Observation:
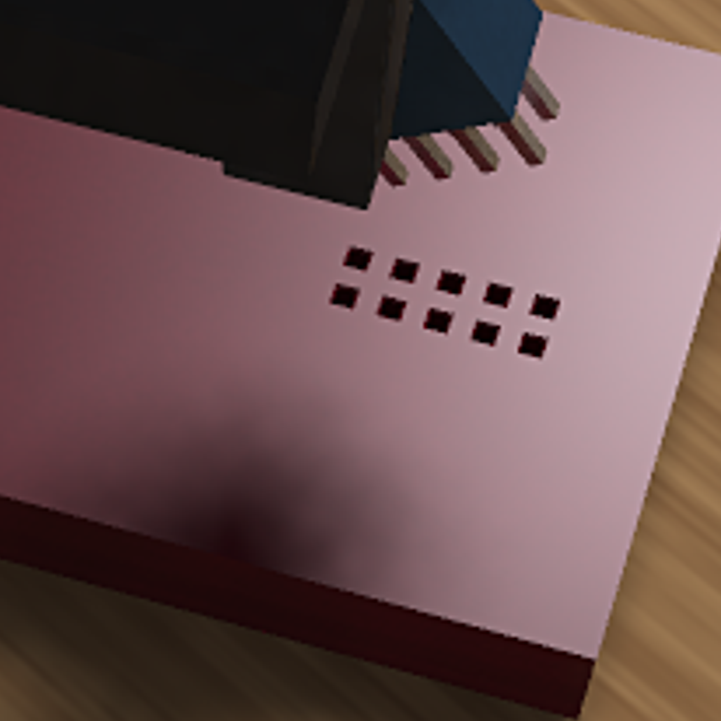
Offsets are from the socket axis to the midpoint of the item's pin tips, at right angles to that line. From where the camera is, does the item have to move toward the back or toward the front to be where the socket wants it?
back
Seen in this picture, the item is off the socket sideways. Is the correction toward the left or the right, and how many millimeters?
Toward the right, 1 mm
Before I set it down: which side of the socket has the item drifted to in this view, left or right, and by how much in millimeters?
Left, 1 millimeter
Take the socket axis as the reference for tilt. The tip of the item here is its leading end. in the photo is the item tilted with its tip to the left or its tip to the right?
right
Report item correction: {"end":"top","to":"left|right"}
{"end":"top","to":"right"}
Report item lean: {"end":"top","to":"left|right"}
{"end":"top","to":"left"}
